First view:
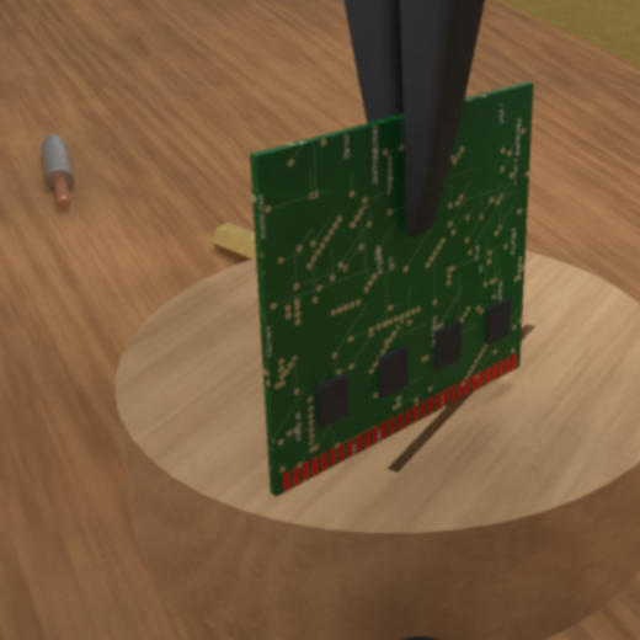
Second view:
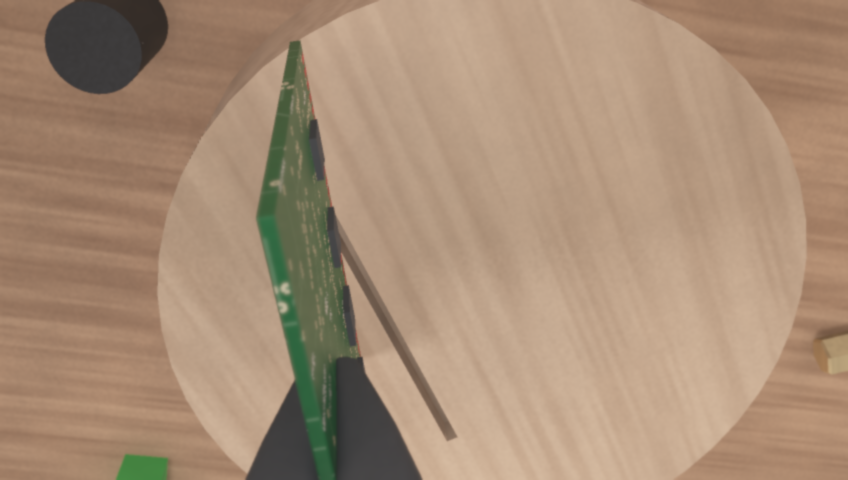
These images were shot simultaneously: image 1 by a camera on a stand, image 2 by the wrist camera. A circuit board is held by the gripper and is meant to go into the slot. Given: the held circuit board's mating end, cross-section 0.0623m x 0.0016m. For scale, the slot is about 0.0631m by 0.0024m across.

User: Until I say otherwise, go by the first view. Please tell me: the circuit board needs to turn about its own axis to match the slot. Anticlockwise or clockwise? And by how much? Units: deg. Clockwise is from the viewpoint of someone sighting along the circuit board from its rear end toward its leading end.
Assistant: Anticlockwise, 16.8°

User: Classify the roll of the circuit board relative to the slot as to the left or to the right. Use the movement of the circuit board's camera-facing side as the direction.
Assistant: Left

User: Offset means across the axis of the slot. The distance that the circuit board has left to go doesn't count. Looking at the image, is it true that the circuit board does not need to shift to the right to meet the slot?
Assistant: No

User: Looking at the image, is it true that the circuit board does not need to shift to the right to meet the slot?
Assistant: No

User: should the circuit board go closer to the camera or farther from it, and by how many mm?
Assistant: farther from the camera, 21 mm

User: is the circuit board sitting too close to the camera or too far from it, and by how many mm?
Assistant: too close to the camera, 21 mm

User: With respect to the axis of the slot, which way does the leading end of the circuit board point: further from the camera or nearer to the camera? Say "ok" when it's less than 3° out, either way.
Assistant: ok

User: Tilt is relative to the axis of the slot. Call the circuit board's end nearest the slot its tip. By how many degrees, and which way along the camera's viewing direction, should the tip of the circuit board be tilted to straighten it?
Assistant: 1.7° away from the camera
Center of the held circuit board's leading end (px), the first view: (407, 424)
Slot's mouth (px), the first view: (469, 389)
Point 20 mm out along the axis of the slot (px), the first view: (472, 306)
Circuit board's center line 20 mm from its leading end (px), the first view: (408, 331)
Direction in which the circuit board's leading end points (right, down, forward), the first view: [-0.07, 0.90, 0.42]
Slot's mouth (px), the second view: (386, 320)
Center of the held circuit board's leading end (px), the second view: (331, 225)
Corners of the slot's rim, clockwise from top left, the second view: (301, 182), (314, 176), (457, 436), (446, 440)
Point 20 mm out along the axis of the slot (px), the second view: (390, 385)
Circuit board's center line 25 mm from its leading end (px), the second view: (331, 304)
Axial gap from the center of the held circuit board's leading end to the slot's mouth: 6 mm
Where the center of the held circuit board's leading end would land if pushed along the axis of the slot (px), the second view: (332, 211)
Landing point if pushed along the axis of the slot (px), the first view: (407, 448)
